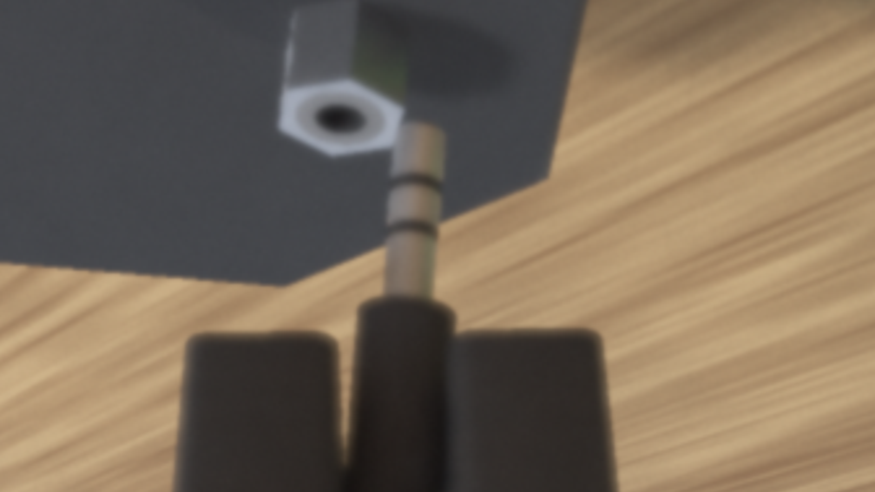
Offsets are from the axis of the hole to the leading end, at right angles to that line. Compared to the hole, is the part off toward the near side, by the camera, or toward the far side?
Toward the near side, 5 mm.
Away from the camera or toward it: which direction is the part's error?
Toward the camera.
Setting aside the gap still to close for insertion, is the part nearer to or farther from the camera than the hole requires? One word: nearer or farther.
nearer
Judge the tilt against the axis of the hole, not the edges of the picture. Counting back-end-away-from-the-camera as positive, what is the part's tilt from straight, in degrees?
5 degrees
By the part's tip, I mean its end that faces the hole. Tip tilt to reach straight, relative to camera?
5° away from the camera.
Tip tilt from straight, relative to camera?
5° toward the camera.
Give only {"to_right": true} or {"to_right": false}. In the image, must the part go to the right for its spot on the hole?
{"to_right": false}
